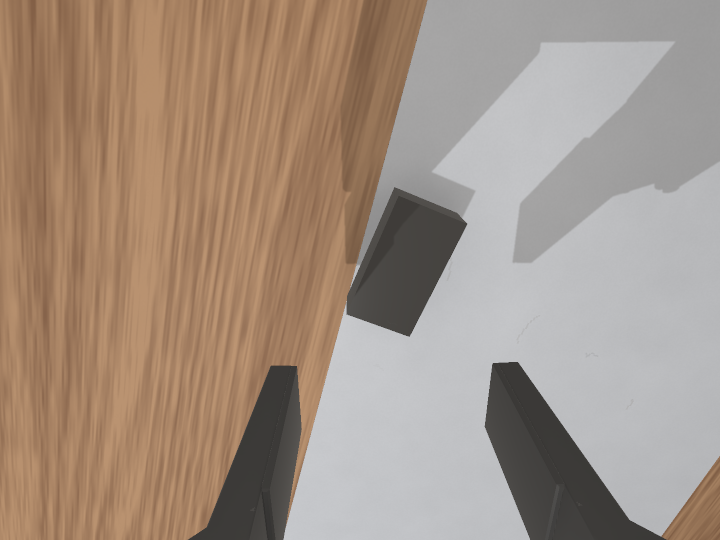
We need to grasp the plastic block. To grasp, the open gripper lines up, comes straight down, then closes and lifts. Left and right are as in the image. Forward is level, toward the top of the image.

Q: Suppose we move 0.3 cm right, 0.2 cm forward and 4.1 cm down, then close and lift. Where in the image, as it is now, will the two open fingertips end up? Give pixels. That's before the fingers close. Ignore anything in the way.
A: (319, 322) and (463, 320)

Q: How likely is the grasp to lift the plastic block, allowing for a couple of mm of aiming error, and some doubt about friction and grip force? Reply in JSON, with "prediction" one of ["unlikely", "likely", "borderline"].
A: {"prediction": "unlikely"}
